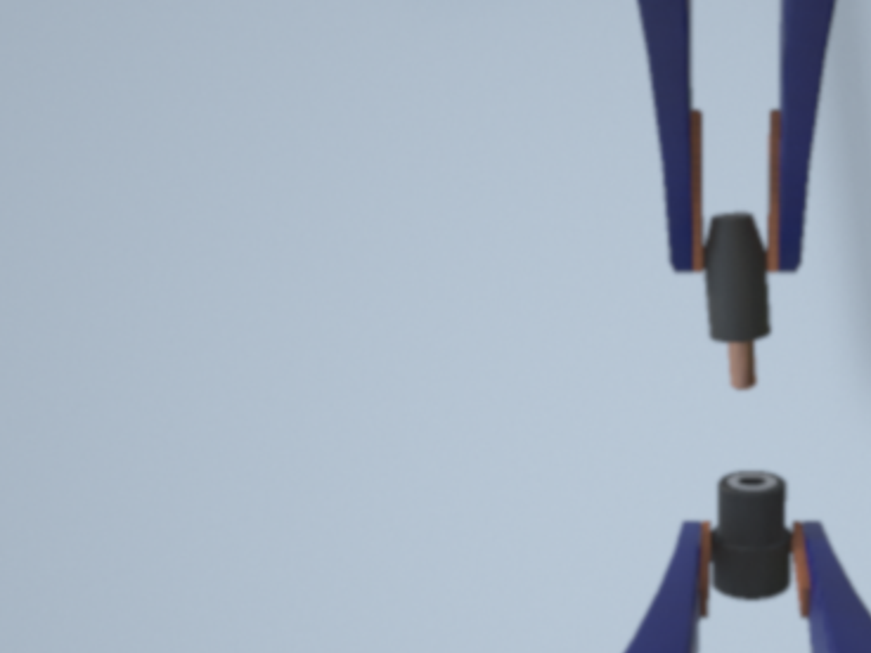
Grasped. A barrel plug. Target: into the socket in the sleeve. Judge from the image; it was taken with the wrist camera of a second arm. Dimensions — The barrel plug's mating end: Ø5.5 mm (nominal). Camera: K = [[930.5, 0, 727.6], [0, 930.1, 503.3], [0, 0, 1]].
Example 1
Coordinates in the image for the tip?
(744, 387)
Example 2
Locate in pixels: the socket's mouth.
(752, 481)
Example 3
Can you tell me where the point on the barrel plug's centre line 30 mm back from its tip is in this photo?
(733, 236)
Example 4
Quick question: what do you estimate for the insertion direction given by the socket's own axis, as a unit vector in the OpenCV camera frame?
[0.00, 0.93, 0.37]
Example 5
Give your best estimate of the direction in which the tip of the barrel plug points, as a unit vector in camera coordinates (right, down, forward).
[0.07, 0.90, 0.42]
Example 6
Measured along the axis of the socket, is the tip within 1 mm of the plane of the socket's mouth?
No
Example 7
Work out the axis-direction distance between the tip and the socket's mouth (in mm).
21 mm
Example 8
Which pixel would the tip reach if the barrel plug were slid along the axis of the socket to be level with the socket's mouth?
(743, 483)
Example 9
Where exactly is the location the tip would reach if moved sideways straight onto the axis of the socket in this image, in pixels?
(753, 385)
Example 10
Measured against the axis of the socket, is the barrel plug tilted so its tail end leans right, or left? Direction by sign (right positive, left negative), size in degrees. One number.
-4
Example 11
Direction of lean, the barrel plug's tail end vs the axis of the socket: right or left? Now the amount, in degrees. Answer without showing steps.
Left, 4 deg
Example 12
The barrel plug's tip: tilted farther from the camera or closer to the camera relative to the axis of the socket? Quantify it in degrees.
Farther, 4 deg
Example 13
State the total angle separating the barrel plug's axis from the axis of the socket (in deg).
6 deg
